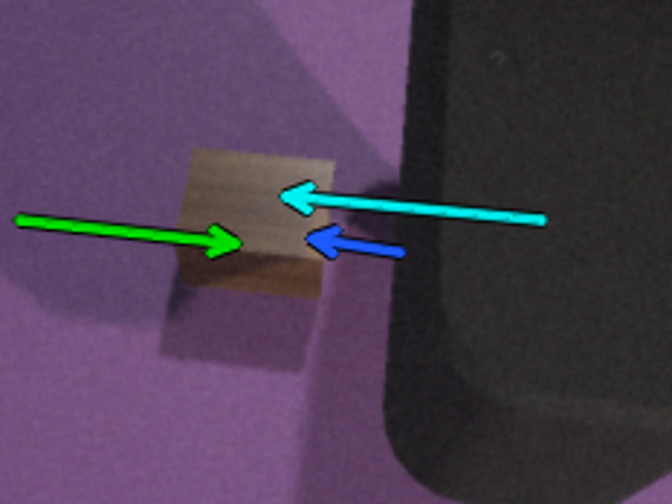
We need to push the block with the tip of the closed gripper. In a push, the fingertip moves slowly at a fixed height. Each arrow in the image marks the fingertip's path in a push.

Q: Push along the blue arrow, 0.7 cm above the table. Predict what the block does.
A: It slides along with almost no turn.
